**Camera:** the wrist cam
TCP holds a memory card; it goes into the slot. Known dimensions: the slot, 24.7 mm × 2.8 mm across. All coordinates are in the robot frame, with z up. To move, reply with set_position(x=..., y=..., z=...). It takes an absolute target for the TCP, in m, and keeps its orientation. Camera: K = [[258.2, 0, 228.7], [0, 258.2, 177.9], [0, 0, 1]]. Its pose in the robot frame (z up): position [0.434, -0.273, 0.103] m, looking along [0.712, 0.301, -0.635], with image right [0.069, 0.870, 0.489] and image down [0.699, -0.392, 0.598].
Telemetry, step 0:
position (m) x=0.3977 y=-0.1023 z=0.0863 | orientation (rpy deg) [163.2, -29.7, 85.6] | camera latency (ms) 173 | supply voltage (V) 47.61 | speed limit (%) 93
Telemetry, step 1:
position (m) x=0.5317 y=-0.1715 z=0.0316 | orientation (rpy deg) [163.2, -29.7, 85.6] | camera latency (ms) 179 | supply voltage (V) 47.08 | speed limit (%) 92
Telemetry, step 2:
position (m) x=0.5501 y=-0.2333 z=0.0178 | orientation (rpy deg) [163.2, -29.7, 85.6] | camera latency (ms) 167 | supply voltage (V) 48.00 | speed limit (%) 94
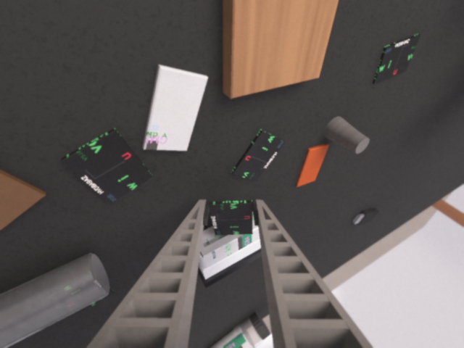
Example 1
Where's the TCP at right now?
x=0.5501 y=-0.2333 z=0.0178
